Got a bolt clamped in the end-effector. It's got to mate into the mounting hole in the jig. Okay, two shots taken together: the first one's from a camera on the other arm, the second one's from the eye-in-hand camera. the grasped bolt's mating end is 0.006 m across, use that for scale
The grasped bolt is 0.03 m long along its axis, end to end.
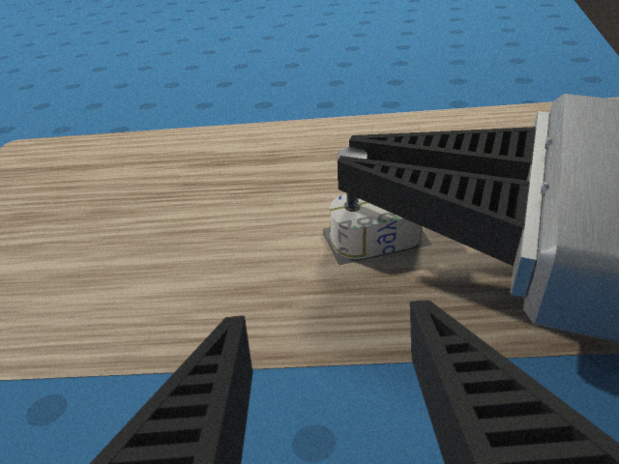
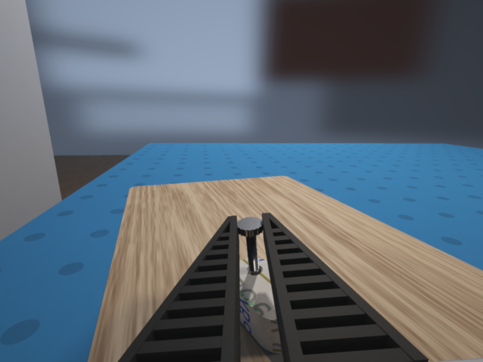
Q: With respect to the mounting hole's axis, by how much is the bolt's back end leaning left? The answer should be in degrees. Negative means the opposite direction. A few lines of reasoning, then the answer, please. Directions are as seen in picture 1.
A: Tip at (352, 205)
30 mm back along its center line: (352, 155)
If it were straight, that would be at (352, 155)
The difference has a component of 0.2 px left
At about 2.14 px/mm, that's 0.2 / 2.14 = 0.1 mm
Its back end leans asin(0.1 / 30) = 0° that way
=> 0
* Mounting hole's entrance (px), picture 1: (353, 205)
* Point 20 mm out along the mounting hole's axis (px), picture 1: (353, 173)
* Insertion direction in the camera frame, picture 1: [0.05, 0.76, 0.65]
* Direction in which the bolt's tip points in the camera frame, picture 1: [0.05, 0.75, 0.65]
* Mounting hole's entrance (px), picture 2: (254, 269)
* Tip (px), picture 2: (254, 269)
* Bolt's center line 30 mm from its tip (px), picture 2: (249, 223)
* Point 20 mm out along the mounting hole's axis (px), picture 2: (252, 240)
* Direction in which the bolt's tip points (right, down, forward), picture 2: [0.09, 0.94, 0.34]
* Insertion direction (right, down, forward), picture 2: [0.09, 0.94, 0.34]
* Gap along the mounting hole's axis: 0.2 mm
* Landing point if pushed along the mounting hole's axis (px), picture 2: (254, 269)
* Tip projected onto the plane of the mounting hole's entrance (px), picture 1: (352, 206)
